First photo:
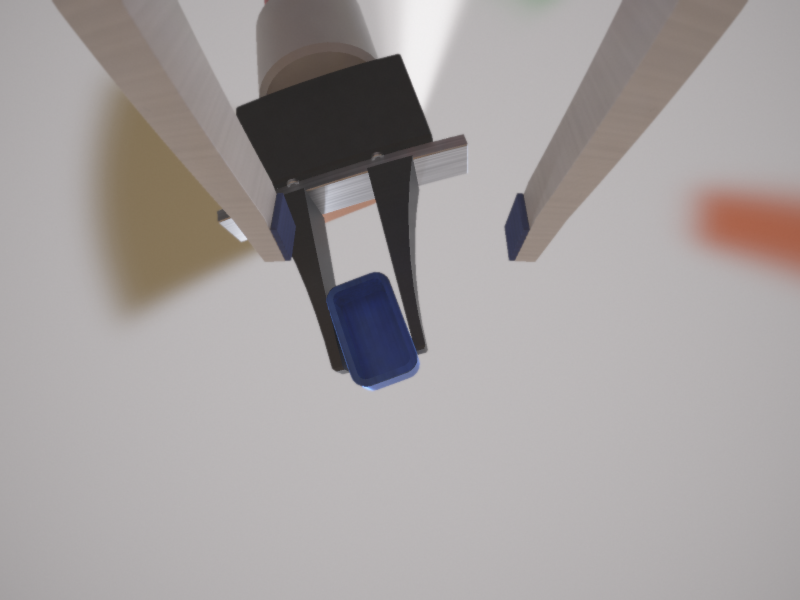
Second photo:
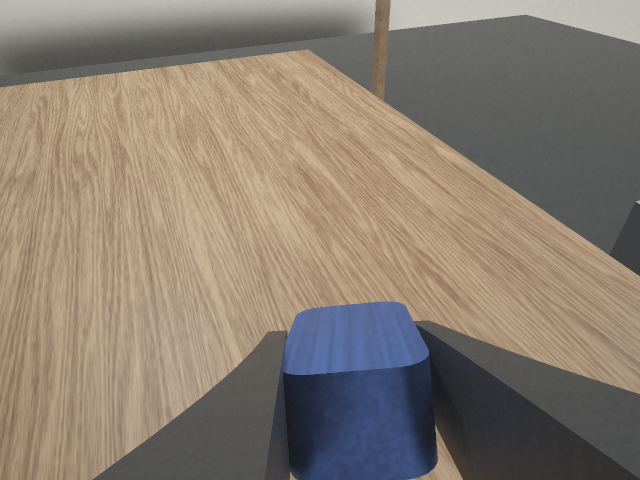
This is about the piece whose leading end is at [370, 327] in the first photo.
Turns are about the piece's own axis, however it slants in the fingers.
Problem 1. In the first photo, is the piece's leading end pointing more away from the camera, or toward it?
toward
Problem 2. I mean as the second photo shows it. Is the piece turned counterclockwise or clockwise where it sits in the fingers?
clockwise
